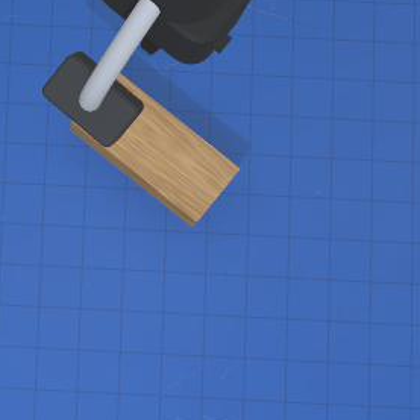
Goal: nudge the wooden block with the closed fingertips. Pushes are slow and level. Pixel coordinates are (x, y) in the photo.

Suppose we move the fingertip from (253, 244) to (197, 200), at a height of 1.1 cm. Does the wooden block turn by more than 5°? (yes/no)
no
